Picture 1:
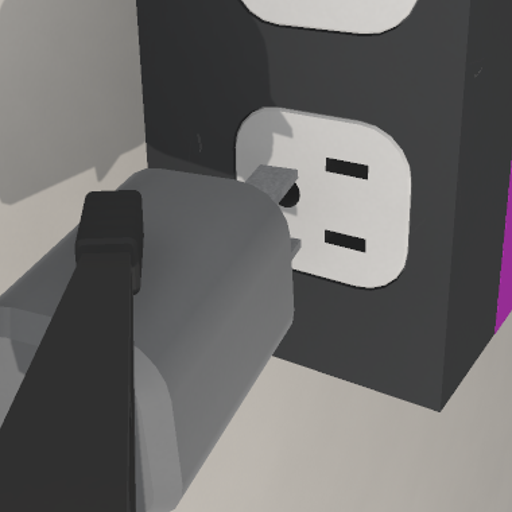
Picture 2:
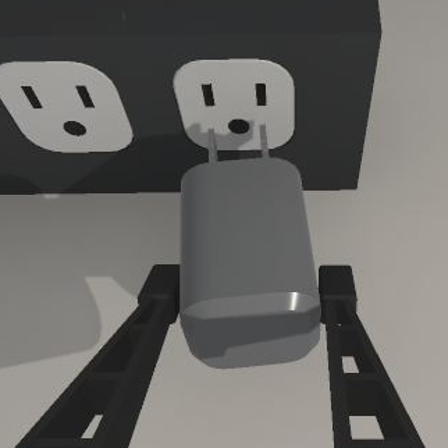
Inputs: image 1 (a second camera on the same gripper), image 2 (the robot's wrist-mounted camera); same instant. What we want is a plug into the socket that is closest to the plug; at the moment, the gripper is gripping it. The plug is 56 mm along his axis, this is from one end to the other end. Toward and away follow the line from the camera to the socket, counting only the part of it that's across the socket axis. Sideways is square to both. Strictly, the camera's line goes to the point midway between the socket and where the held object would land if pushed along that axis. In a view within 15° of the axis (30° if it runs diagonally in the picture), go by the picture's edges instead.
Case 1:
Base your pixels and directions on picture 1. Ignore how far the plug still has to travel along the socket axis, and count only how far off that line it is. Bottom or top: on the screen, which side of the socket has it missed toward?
top
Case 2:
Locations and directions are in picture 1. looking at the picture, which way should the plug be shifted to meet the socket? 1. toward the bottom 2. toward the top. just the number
1
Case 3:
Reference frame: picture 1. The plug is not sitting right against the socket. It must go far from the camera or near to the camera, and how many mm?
Near to the camera, by 6.5 mm.
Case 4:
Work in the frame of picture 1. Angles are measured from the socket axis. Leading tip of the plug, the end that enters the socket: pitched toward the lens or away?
Away
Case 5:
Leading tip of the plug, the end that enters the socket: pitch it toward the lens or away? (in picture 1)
Toward the lens
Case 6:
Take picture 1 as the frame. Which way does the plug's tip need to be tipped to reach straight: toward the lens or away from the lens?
Toward the lens, by 2°.
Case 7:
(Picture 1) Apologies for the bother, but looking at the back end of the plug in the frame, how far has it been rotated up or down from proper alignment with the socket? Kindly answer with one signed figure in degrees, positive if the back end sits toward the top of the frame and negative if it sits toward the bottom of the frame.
-9°
